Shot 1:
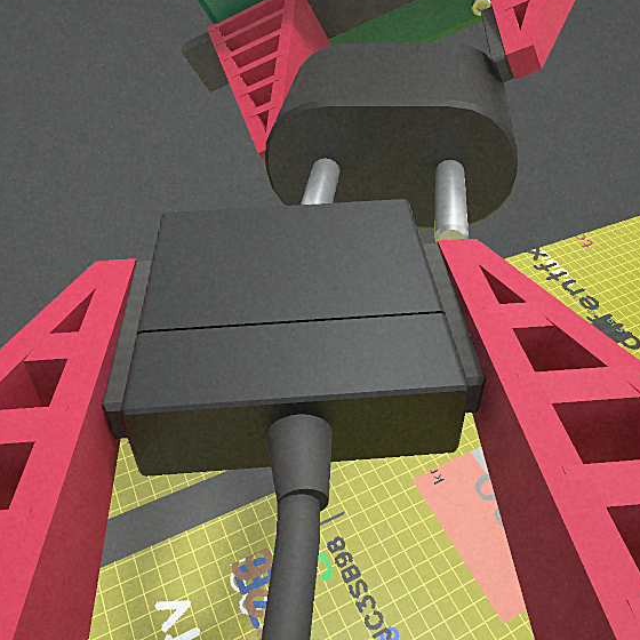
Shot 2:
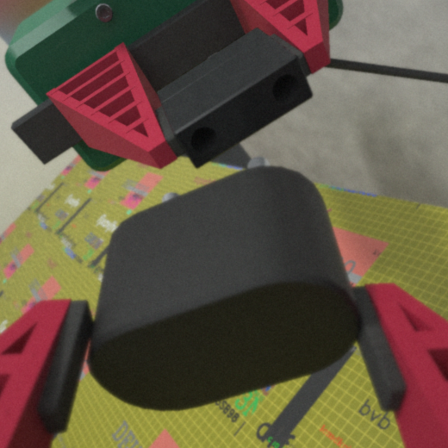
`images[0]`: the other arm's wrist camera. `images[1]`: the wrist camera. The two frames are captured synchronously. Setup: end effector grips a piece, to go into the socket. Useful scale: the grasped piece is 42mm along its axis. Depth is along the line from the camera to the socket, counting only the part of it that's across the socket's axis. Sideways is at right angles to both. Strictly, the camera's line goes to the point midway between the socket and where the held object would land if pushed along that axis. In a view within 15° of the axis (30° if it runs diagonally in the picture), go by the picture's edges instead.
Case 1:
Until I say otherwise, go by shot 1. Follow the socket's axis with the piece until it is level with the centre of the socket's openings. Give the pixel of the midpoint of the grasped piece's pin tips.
[385, 267]
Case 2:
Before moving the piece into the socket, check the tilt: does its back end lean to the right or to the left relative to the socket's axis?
right
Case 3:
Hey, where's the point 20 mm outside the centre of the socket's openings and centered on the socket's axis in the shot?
[282, 150]
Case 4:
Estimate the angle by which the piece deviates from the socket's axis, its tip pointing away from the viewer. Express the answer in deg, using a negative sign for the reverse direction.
-3
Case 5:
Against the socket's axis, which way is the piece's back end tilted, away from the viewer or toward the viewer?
away
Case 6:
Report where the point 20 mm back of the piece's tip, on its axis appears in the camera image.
[388, 161]
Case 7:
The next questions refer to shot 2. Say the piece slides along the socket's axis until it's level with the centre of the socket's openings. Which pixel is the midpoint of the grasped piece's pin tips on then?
[208, 170]
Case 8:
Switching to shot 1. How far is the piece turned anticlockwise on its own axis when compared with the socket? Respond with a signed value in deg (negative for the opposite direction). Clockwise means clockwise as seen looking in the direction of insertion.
-3
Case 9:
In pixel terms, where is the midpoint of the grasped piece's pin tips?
[378, 237]
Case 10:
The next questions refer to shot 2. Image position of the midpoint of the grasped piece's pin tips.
[214, 182]
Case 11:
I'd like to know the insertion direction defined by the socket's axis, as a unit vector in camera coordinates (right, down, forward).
[-0.27, -0.61, 0.75]
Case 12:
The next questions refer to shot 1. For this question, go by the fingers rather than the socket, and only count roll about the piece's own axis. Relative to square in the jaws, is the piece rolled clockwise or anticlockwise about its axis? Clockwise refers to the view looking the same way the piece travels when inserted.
anticlockwise
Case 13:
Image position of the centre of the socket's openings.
[287, 235]
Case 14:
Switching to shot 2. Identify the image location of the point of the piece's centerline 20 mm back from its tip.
[217, 248]
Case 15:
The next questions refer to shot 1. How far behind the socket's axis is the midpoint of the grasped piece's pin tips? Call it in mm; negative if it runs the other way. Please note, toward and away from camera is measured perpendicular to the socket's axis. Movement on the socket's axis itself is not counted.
7
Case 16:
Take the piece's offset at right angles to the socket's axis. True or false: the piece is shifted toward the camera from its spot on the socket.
False
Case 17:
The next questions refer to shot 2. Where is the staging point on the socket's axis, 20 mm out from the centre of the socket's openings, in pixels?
[276, 155]
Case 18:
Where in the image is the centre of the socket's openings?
[244, 115]
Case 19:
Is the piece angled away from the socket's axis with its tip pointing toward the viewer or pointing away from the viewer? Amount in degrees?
1 deg toward
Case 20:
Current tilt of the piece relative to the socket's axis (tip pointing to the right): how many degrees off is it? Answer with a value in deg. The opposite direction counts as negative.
13
